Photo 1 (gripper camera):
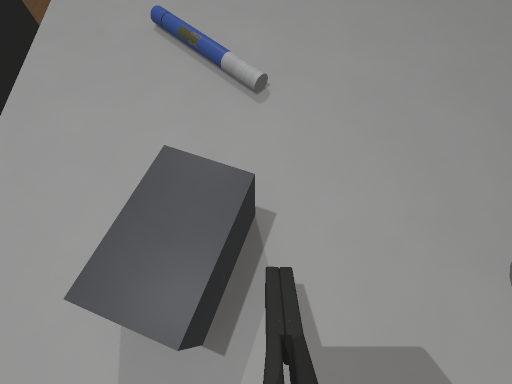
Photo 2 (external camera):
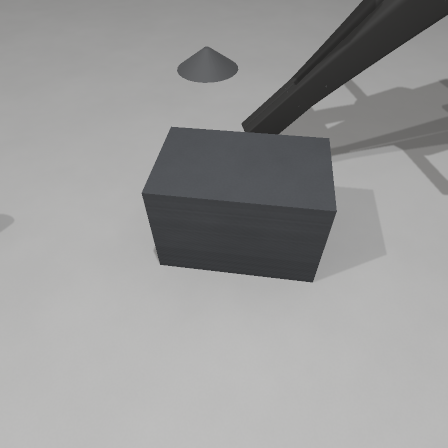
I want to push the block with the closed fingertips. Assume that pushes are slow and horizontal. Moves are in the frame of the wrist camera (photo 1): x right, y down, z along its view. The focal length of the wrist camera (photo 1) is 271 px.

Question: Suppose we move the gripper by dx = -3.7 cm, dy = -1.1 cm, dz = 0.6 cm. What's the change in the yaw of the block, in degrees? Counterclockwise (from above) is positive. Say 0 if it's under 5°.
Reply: 0
